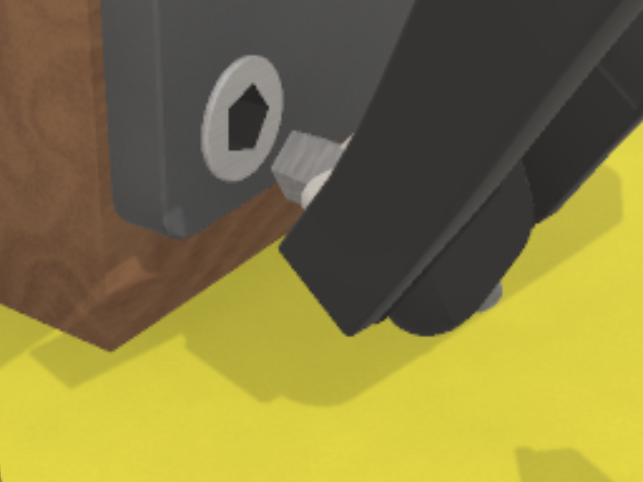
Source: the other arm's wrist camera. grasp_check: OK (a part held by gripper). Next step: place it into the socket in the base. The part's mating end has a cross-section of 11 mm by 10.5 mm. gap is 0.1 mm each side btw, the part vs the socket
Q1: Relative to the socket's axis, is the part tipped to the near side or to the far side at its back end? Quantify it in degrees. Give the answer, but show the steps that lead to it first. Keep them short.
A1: If it were straight, the part would be seen about 59° from end-on
It's seen about 52° from end-on
Its back end leans 59 - 52 = 7° to the near side, so its tip points to the far side
=> Near side, 7 degrees

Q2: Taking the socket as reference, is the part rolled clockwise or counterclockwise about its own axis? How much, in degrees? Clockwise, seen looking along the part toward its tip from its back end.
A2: Counterclockwise, 27 degrees

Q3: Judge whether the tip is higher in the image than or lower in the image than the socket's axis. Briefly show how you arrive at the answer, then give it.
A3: Tip at [295, 161], socket at [247, 119]
Gap along the axis ≈ 9.2 mm
Pushed straight in, it lands at [247, 147]
Its miss has a component of 26.8 px toward the bottom of the picture
Scale that way ≈ 6.39 px/mm
Offset = 26.8 / 6.39 = 4.2 mm
=> Lower

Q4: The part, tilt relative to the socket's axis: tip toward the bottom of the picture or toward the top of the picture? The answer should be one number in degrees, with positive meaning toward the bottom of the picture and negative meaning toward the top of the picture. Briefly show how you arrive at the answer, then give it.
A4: Tip at [295, 161]
30 mm back along its center line: [450, 225]
If it were straight, that would be at [468, 211]
The difference has a component of 17.5 px toward the bottom of the picture
At about 7.07 px/mm, that's 17.5 / 7.07 = 2.5 mm
Its back end leans asin(2.5 / 30) = 5° that way, so its tip points toward the top of the picture
=> -5

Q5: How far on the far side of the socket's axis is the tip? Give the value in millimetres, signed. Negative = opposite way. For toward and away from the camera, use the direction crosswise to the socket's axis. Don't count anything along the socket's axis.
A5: 2.2

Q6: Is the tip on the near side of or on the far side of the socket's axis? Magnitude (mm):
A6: Far side, 2.2 mm

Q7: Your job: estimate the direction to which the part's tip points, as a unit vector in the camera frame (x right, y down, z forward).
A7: [-0.68, -0.26, 0.68]

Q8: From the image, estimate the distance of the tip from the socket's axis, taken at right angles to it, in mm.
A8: 4.7 mm
